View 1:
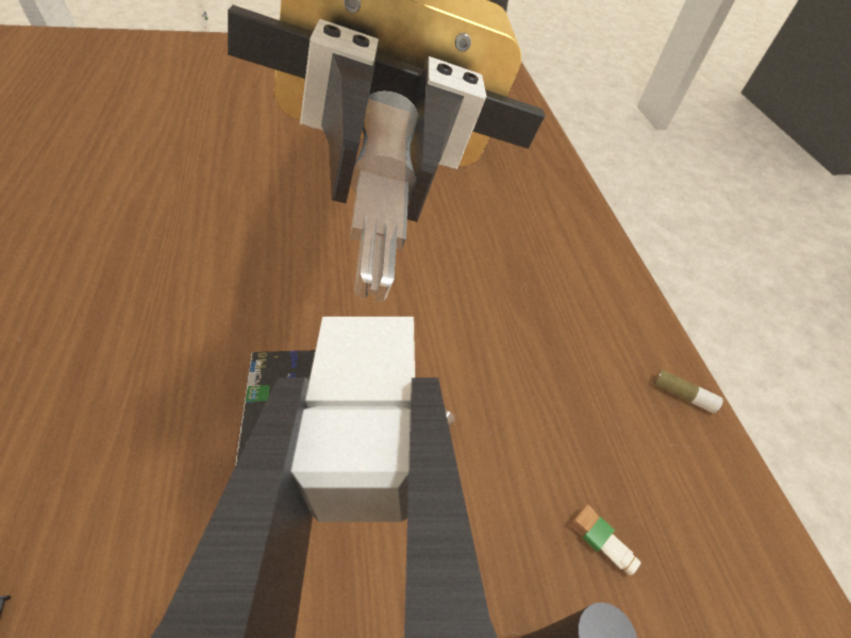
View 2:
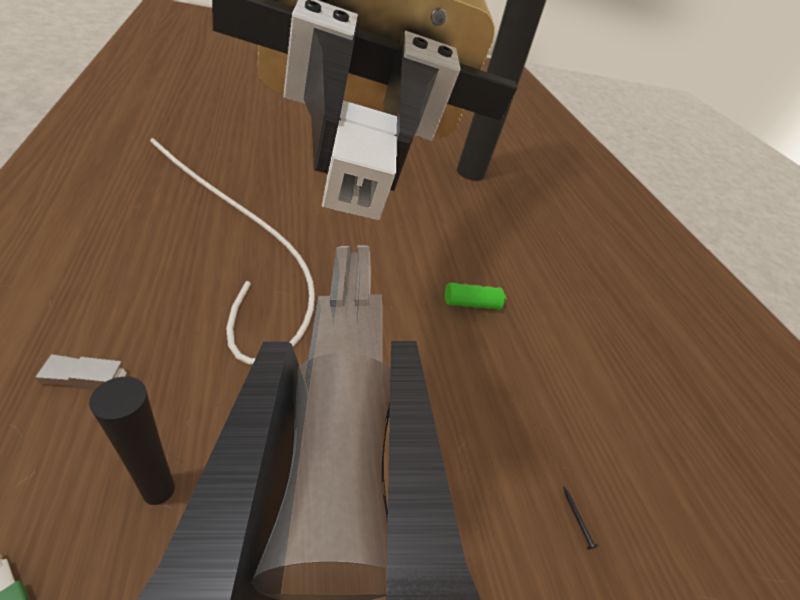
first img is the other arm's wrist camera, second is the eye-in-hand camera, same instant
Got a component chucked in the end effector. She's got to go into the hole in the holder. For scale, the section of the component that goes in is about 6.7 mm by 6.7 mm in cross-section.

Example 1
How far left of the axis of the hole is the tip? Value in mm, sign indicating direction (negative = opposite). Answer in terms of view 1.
+0.8
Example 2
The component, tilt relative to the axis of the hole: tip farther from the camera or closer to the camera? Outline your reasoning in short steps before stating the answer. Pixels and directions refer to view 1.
Tip at [373, 292]
50 mm back along its center line: [387, 139]
If it were straight, that would be at [387, 163]
The difference has a component of 24.2 px closer to the camera
At about 3.55 px/mm, that's 24.2 / 3.55 = 6.8 mm
Its rear end leans asin(6.8 / 50) = 8° that way, so its tip points farther from the camera
Answer: Farther
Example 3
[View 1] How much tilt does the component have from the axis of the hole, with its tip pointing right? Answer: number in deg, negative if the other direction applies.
+1
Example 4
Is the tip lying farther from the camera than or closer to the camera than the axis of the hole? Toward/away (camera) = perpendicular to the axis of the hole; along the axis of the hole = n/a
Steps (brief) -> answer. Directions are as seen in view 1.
View 1: tip at [373, 292], hole at [372, 344]
View 2: tip at [354, 255], hole at [357, 191]
Let g be the gap along the axis, d the offset away from view 1's camera, and s the offset to the right in view 1
s ≈ -0.8 mm
In view 1 it looks 10.2 mm out along the axis: 0.77 g - 0.64 d = 10.2
In view 2 it looks 13.1 mm out along the axis: 0.59 g + 0.81 d + 0.01 s = 13.1
Solving: g = 16.6 mm, d = 4.1 mm
Answer: Farther
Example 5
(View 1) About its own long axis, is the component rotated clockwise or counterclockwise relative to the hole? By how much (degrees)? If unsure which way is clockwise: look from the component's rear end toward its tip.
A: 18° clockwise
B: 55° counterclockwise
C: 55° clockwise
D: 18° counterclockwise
D
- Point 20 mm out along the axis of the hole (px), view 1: [379, 265]
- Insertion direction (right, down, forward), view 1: [0.00, 0.73, -0.68]
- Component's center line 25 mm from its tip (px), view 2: [347, 343]
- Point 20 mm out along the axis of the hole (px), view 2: [350, 252]
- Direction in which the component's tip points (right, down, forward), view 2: [-0.03, -0.67, 0.74]
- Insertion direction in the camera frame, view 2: [0.00, -0.76, 0.65]
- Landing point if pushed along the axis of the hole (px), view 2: [359, 206]
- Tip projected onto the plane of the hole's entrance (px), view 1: [365, 359]
